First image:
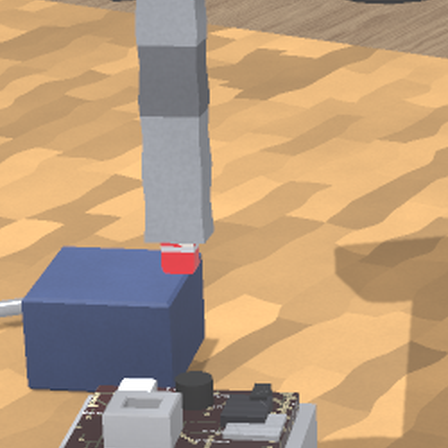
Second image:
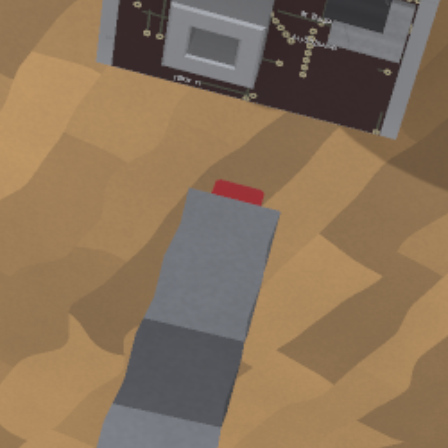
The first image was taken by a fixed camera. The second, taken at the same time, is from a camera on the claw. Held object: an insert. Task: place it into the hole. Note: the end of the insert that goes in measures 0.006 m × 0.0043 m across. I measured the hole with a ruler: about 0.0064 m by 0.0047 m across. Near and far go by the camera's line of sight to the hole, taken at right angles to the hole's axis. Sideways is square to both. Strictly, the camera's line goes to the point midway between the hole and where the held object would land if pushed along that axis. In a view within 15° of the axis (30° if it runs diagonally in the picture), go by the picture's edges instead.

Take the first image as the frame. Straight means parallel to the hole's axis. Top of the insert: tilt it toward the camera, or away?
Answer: Toward
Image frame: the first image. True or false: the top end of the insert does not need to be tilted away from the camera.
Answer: True
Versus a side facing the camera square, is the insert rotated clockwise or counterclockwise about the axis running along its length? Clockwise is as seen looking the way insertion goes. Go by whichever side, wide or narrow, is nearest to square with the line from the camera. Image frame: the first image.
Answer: clockwise
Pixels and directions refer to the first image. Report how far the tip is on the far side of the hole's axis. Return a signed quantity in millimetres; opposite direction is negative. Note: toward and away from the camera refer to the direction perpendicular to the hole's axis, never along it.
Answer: -2.6
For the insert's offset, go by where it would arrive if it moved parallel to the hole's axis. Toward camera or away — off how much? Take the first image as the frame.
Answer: 2.6 mm toward the camera.
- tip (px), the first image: (180, 271)
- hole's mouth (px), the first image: (142, 402)
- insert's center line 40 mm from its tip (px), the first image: (172, 49)
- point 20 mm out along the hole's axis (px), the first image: (136, 301)
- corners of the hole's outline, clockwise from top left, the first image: (127, 396), (161, 397), (156, 408), (122, 406)
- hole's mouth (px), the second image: (212, 48)
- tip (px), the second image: (238, 195)
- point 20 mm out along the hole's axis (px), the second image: (179, 140)
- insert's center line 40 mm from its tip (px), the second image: (163, 433)
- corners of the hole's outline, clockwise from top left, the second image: (190, 28), (238, 40), (233, 67), (186, 55)
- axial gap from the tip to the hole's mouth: 26.4 mm
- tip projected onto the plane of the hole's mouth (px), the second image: (275, 68)
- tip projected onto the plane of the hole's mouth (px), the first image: (187, 405)
